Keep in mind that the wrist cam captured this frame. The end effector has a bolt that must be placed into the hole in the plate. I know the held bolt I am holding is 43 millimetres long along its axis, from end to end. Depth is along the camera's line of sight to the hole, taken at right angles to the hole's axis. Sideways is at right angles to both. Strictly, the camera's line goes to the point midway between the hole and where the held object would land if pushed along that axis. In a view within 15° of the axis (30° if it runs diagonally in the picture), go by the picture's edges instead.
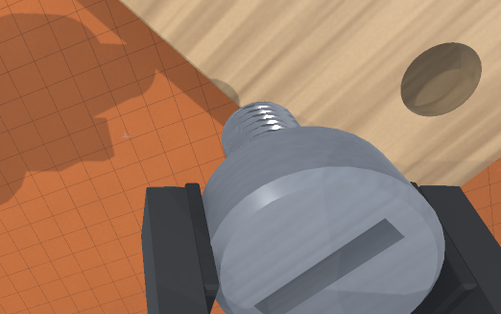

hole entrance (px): (440, 80)
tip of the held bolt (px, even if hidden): (258, 134)
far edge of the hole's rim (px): (465, 101)
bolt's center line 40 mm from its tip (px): (317, 256)
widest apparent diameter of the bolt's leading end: 72 px
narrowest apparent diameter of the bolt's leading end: 61 px
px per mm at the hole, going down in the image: 5.0
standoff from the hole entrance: 12.5 mm
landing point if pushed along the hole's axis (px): (242, 112)
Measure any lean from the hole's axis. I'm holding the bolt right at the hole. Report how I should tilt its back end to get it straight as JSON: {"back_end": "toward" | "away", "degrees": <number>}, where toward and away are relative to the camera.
{"back_end": "away", "degrees": 4.4}
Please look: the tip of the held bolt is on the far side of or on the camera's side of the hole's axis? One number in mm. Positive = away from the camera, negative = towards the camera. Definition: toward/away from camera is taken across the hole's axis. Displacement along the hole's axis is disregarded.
-31.1
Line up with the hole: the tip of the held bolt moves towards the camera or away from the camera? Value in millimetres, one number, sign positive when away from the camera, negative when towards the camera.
31.1
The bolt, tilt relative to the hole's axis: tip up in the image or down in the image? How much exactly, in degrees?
up, 3.3°
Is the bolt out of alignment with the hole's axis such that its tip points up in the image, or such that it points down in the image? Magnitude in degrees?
up, 3.3°
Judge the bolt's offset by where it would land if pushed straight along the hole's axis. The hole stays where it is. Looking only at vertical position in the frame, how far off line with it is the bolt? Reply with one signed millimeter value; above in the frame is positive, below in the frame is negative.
-31.7 mm
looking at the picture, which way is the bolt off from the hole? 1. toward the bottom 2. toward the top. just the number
1
